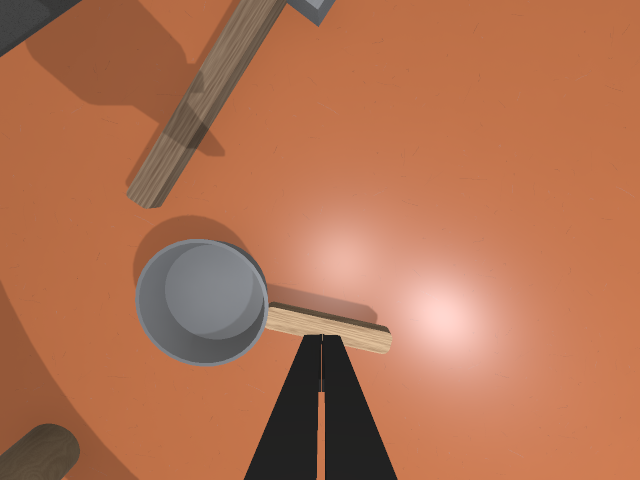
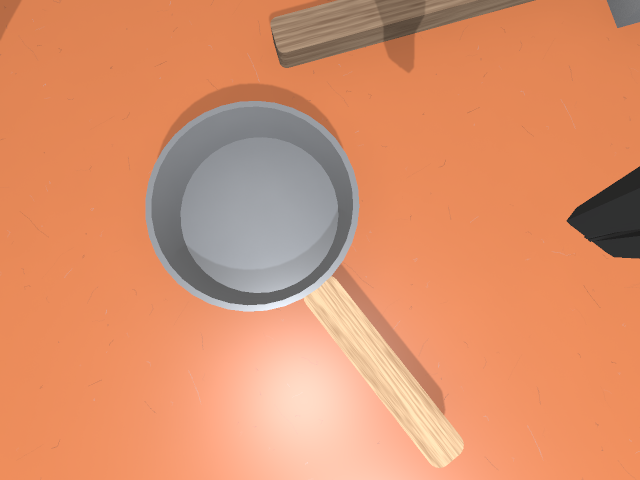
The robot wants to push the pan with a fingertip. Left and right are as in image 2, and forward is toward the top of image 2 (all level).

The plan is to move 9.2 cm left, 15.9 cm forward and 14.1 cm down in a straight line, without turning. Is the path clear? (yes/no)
yes
